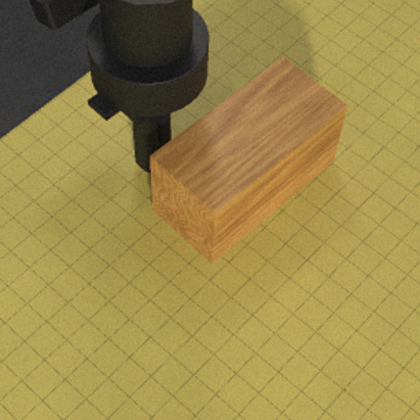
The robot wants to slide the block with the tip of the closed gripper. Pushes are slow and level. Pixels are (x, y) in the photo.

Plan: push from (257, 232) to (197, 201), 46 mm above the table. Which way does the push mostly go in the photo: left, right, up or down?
left

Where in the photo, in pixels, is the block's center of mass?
(247, 159)

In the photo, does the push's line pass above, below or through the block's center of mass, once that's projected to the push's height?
Below it

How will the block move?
It slides, and turns clockwise by about 25° (seen from above).
